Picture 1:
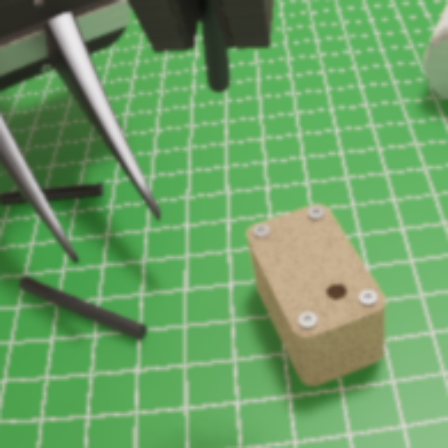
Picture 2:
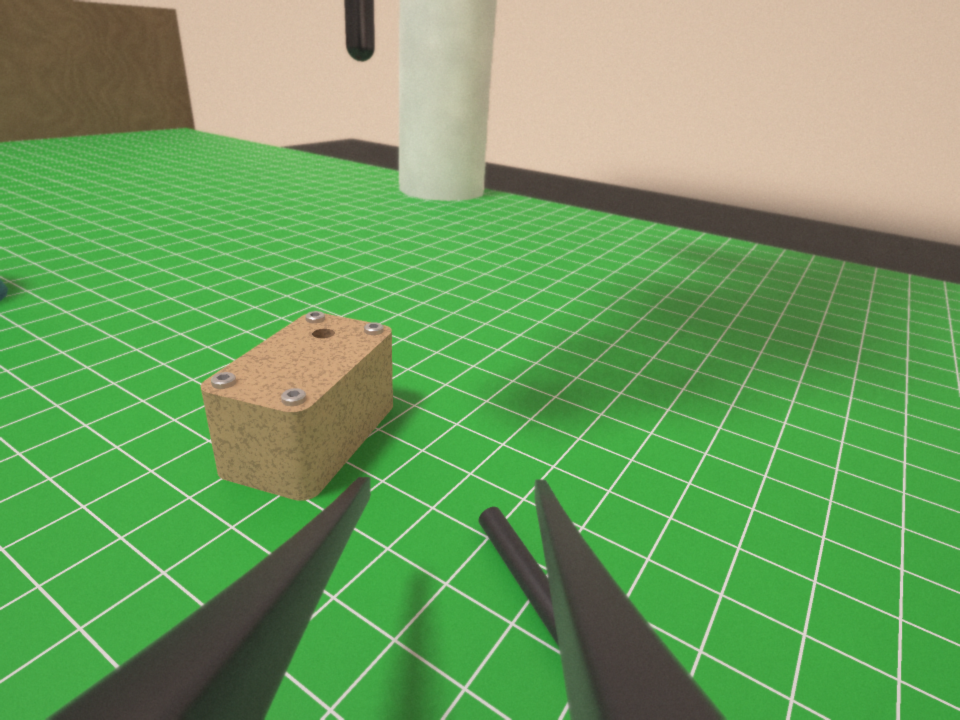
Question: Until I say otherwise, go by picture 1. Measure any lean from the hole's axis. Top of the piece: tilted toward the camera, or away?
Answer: Toward
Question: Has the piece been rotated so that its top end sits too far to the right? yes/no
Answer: yes
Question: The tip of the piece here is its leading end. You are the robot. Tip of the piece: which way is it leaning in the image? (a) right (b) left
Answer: b
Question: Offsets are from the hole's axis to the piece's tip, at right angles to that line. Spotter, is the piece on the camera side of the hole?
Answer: No
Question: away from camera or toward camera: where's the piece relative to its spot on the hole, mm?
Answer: away from camera, 6.8 mm
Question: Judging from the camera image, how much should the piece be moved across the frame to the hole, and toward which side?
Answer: 26.8 mm toward the right
